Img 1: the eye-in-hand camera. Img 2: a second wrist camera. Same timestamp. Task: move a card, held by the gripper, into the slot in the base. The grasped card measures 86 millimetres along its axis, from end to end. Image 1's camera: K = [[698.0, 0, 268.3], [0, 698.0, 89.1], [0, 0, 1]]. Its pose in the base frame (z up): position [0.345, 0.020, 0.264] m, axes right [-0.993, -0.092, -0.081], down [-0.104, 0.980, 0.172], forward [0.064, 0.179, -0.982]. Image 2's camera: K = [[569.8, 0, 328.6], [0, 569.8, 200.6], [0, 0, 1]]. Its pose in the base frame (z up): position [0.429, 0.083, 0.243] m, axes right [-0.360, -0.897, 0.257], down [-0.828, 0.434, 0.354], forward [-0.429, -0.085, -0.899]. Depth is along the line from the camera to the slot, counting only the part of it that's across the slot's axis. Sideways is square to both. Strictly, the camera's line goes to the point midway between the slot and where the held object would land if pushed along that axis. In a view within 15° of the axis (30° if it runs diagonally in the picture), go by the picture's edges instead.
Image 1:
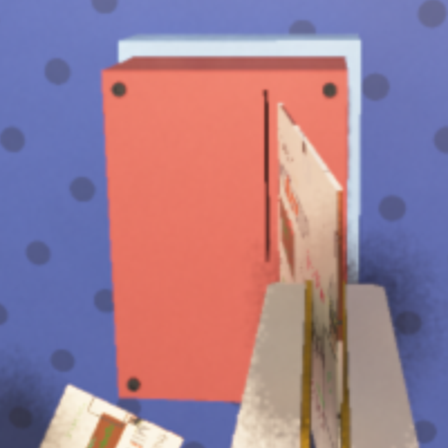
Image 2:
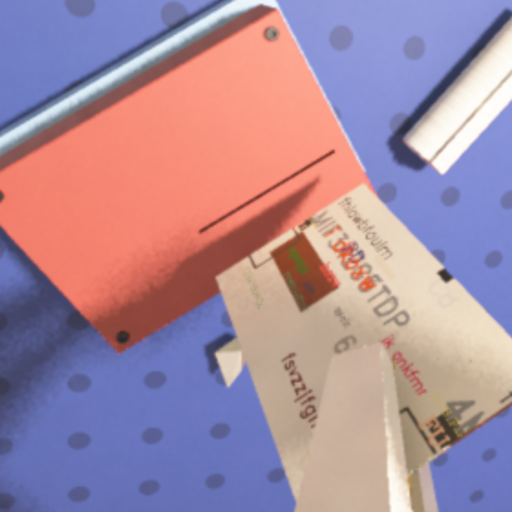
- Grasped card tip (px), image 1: (280, 201)
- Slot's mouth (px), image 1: (266, 178)
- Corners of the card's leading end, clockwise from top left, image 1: (277, 107), (281, 107), (283, 291), (279, 292)
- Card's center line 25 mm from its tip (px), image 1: (291, 232)
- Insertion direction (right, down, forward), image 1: [0.08, -0.17, 0.98]
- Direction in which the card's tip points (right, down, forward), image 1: [-0.09, -0.13, 0.99]
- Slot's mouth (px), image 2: (267, 191)
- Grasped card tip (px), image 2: (290, 230)
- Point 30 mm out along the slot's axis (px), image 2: (283, 225)
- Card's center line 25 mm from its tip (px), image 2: (319, 275)
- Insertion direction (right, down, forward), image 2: [-0.26, -0.35, 0.90]
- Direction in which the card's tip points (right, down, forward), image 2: [-0.36, -0.46, 0.81]
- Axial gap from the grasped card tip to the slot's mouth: 23.8 mm
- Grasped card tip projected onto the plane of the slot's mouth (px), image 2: (277, 202)
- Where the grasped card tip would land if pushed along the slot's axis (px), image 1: (285, 175)
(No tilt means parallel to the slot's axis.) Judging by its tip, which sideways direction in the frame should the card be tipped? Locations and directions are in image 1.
Right
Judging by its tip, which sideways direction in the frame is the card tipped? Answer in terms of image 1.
Left
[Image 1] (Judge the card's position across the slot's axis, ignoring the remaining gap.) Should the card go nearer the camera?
No
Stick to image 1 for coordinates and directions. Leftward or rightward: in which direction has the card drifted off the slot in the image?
Rightward
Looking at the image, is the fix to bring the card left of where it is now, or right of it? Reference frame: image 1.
The fix is to bring it left.
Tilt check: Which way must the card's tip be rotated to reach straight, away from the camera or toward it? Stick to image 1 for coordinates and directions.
The tip must be rotated 5° toward the camera.
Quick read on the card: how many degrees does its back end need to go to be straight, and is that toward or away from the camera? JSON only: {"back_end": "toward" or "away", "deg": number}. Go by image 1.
{"back_end": "away", "deg": 5}
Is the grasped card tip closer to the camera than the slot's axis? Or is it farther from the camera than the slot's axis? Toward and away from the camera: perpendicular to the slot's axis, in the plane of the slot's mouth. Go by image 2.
Farther
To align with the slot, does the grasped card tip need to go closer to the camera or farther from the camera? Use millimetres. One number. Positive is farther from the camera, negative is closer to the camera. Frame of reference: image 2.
-5.5
